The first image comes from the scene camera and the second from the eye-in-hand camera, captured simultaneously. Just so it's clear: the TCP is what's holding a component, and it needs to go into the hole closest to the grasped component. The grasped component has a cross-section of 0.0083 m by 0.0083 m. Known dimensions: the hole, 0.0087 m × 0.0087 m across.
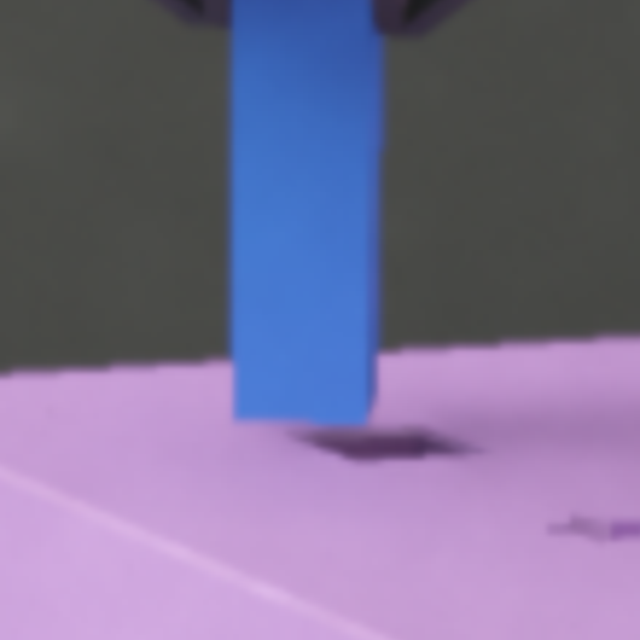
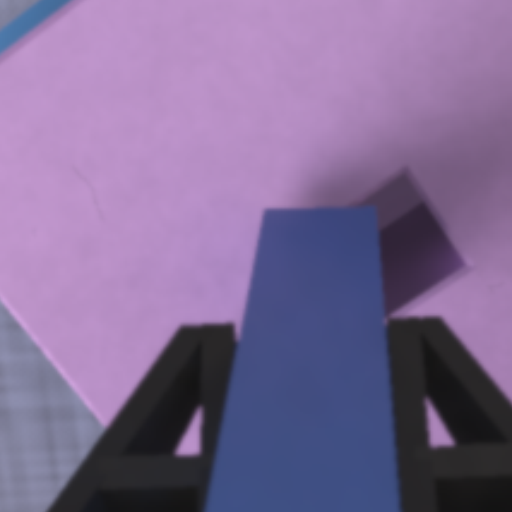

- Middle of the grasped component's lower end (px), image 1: (305, 408)
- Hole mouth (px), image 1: (387, 443)
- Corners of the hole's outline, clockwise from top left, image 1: (292, 434), (415, 426), (482, 452), (358, 460)
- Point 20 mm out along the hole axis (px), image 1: (398, 124)
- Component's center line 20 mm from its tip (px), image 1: (307, 91)
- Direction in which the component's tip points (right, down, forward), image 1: [0.01, 0.98, 0.18]
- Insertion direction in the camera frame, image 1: [-0.02, 0.99, 0.15]
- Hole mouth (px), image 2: (388, 252)
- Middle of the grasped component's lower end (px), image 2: (321, 261)
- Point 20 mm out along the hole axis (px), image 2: (405, 332)
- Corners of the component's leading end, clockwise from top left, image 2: (263, 208), (376, 206), (377, 312), (268, 315)
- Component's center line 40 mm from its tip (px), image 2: (310, 497)
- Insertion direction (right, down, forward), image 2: [-0.02, -0.40, 0.92]
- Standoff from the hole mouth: 2.0 mm
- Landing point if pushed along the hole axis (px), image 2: (321, 254)
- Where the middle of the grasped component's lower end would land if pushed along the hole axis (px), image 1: (304, 439)
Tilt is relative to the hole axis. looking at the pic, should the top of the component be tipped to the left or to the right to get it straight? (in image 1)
right
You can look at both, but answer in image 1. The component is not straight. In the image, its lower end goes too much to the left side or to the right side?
right
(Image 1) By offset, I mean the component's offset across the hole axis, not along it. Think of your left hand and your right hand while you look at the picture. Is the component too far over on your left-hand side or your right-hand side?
It's too far over on the left-hand side.
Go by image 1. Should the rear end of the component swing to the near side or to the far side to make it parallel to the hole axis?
Far side
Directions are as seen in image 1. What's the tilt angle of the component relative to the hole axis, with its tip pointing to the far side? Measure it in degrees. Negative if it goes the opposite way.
2
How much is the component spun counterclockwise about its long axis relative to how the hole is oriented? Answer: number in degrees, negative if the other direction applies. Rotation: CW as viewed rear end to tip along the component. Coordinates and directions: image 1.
-33
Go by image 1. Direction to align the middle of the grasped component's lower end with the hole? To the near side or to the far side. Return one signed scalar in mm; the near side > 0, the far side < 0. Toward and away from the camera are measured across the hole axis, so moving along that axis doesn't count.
0.4
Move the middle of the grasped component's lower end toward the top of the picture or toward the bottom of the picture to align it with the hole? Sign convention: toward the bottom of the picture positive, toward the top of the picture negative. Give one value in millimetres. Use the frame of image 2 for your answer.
-0.1
